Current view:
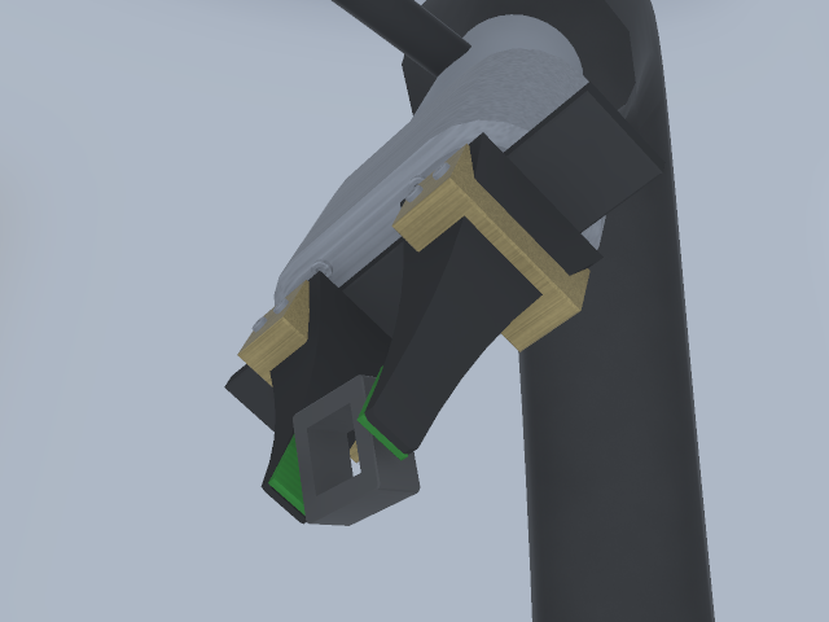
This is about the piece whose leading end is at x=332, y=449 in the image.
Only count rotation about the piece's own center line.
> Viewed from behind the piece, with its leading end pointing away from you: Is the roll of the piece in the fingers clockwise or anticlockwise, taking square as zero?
Anticlockwise
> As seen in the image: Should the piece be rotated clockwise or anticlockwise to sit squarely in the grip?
Anticlockwise
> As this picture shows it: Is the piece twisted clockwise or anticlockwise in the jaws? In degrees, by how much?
7° clockwise
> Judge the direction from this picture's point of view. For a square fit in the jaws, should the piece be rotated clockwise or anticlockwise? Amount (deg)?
7° anticlockwise
